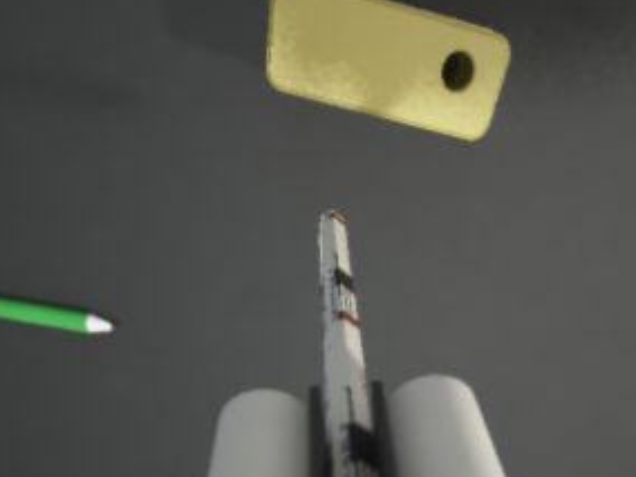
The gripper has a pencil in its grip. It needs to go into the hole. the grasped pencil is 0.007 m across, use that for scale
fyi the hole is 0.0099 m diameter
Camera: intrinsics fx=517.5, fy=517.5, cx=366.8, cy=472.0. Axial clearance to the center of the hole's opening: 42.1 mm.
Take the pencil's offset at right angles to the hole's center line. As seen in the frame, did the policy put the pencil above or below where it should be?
Below

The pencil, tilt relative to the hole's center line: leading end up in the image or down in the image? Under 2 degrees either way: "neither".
up

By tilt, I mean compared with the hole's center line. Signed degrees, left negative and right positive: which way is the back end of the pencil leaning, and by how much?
+3°

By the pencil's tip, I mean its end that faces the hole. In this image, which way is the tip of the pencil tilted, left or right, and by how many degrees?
Left, 3 degrees
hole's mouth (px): [457, 72]
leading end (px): [329, 208]
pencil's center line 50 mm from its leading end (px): [337, 289]
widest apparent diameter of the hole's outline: 41 px
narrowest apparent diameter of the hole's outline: 31 px
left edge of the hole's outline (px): [441, 72]
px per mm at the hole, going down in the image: 4.1
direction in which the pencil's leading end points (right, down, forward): [-0.08, -0.71, 0.70]
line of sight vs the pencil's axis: 18 degrees
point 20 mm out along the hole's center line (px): [469, 78]
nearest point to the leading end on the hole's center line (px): [484, 86]
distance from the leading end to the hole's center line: 48 mm
